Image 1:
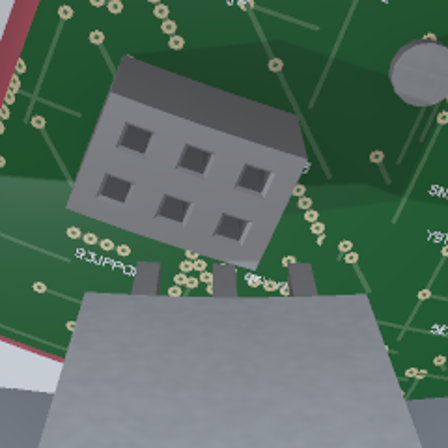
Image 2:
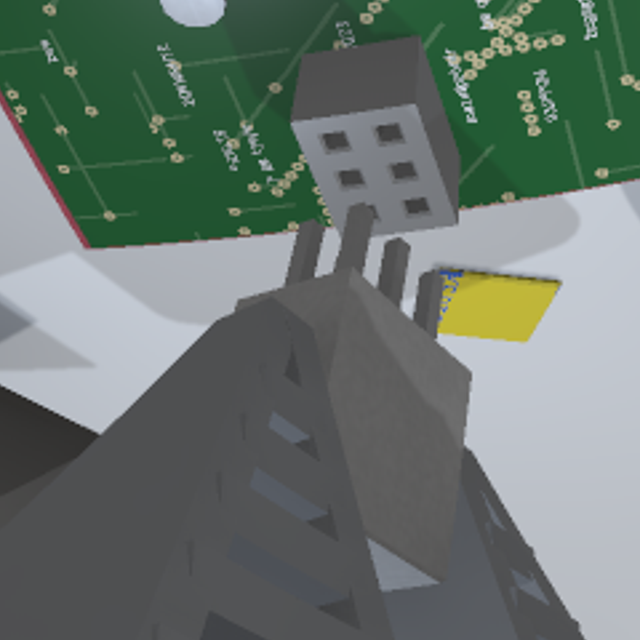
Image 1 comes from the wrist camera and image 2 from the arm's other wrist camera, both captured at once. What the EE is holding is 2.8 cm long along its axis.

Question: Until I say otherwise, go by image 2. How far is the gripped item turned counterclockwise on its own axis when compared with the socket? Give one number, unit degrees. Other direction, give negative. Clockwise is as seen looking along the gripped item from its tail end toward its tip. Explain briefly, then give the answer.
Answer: Across its tip, its midline runs from (341, 261) to (405, 241)
Matched to the socket, that would run from (335, 254) to (411, 249)
So it's rolled about 20° counterclockwise
=> 20

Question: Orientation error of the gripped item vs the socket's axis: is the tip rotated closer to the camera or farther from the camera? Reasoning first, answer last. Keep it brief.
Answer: Tip at (373, 252)
10 mm back along its center line: (354, 348)
If it were straight, that would be at (363, 345)
The difference has a component of 4.2 px farther from the camera
At about 7.22 px/mm, that's 4.2 / 7.22 = 0.6 mm
Its tail end leans asin(0.6 / 10) = 3° that way, so its tip points closer to the camera
=> closer

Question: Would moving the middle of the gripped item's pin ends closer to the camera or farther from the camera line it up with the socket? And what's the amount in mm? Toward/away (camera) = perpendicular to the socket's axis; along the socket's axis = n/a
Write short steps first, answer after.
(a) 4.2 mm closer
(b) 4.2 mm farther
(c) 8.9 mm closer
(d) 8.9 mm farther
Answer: Image 2: tip at (373, 252), socket at (376, 176)
Image 1: tip at (223, 303), socket at (184, 186)
Let g be the gap along the axis, d the offset away from image 2's camera, and s the offset to the right in image 2
s ≈ 0.3 mm
In image 2 it looks 6.5 mm out along the axis: 0.72 g + 0.69 d = 6.5
In image 1 it looks 8.4 mm out along the axis: 0.46 g - 0.51 d + 0.72 s = 8.4
Solving: g = 13.1 mm, d = -4.2 mm
=> b

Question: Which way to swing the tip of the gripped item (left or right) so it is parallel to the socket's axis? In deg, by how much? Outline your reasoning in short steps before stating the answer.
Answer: Tip at (373, 252)
10 mm back along its center line: (354, 348)
If it were straight, that would be at (363, 345)
The difference has a component of 9.0 px left
At about 12.93 px/mm, that's 9.0 / 12.93 = 0.7 mm
Its tail end leans asin(0.7 / 10) = 4° that way, so its tip points right
=> 4 degrees left
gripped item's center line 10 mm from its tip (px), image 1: (225, 381)
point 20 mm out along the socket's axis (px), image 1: (174, 327)
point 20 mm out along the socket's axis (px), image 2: (359, 345)
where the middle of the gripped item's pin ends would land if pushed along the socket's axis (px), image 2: (383, 145)
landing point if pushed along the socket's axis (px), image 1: (221, 217)

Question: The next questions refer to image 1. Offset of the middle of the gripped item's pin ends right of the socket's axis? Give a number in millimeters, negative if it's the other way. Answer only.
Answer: 3.1
